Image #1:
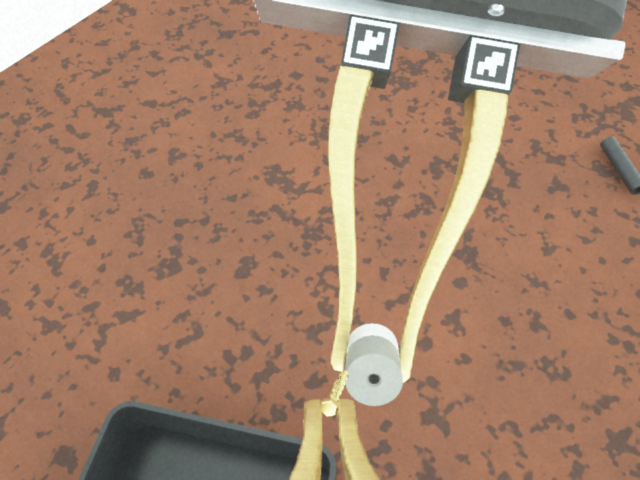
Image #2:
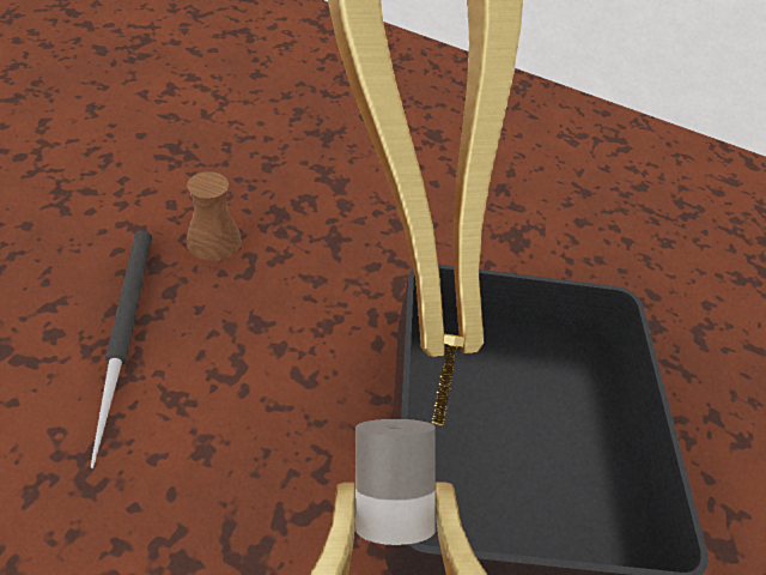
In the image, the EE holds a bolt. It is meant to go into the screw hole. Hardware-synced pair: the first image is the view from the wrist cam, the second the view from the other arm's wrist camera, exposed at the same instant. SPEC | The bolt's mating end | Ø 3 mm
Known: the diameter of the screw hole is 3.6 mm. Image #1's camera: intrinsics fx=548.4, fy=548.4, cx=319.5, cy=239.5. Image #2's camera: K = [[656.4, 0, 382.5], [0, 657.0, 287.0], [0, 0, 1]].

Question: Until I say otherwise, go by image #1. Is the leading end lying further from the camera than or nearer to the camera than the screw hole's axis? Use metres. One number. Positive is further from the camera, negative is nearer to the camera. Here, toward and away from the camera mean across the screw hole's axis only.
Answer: -0.0024
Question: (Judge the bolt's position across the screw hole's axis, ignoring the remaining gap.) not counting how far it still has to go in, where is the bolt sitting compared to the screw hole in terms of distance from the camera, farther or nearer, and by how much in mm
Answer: nearer, 2.4 mm
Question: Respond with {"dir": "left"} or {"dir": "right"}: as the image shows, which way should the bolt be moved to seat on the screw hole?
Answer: {"dir": "right"}
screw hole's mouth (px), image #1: (373,380)
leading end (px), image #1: (344,374)
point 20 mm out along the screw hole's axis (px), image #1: (375,415)
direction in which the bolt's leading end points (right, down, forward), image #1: [0.26, -0.25, 0.93]
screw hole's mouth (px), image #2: (395,426)
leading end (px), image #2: (437,423)
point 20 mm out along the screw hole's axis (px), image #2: (395,341)
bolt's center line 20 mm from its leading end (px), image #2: (453,338)
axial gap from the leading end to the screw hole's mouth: 0.0008 m
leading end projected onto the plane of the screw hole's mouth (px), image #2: (437,427)
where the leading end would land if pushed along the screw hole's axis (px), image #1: (344,373)
